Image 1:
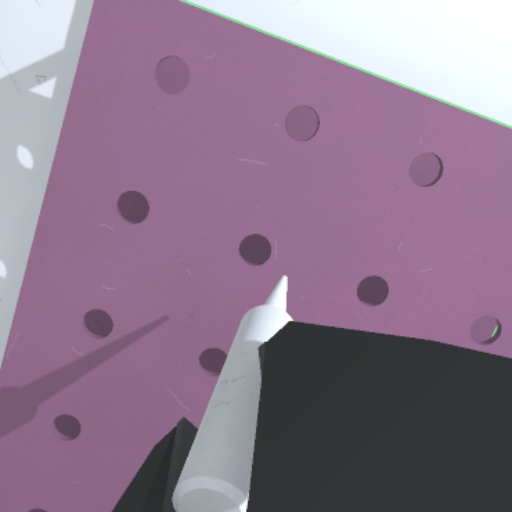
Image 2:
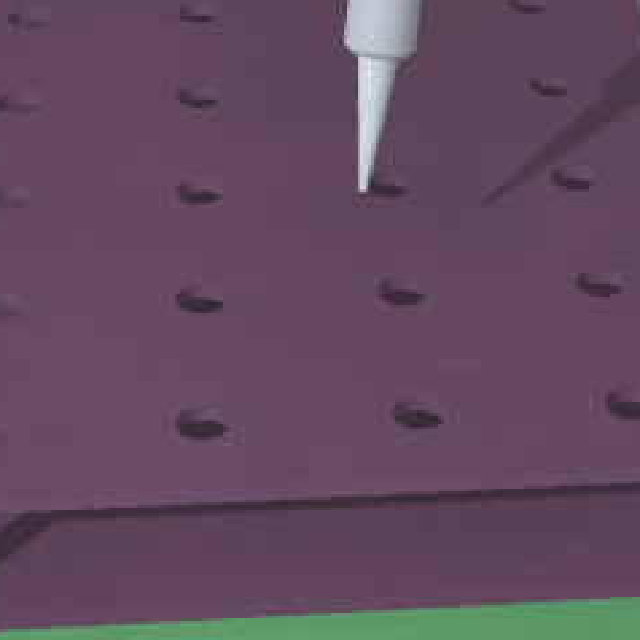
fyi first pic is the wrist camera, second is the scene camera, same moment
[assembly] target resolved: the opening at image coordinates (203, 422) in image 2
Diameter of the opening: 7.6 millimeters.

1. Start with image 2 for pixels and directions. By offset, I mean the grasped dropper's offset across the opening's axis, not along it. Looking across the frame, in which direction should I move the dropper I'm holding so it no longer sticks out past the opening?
To the left.

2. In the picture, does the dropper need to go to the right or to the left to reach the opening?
It needs to go to the left.

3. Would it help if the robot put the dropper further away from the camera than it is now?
No

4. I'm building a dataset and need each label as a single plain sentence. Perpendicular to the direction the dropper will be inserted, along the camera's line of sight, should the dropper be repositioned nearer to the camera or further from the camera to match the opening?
It should be repositioned nearer to the camera.

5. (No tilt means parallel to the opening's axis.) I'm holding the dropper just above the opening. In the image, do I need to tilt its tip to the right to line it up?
Yes

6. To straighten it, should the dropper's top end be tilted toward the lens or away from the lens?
Toward the lens, 15 degrees.

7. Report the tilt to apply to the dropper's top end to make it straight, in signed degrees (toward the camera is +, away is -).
+15°

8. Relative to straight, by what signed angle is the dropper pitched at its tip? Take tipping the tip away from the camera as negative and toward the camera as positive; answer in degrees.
+15°
